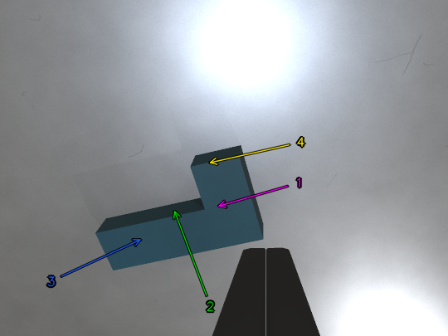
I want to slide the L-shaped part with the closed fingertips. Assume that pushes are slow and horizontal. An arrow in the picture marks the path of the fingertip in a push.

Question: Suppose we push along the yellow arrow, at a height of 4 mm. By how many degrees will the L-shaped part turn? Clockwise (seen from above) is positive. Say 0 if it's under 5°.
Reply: -19

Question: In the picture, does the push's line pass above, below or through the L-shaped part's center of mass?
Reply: Above it

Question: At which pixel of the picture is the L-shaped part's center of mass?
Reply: (191, 217)

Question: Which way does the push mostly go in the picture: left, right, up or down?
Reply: left

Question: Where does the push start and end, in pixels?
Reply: From (289, 144) to (210, 162)
